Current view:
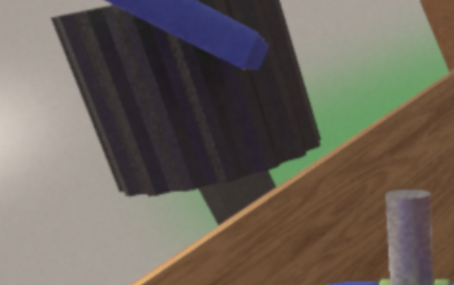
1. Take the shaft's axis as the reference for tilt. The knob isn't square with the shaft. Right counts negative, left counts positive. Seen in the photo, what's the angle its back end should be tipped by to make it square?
-12°

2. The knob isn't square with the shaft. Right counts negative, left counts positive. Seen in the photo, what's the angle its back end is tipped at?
12°

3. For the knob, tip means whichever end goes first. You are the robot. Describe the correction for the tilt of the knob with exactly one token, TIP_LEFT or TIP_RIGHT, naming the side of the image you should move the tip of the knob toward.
TIP_LEFT

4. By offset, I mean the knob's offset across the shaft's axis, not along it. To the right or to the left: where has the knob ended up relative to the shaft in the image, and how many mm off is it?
To the left, 23.6 mm

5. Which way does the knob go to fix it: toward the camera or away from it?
Toward the camera, 9.6 mm.

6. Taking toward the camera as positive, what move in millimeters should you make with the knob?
9.6 mm

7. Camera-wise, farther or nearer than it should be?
Farther
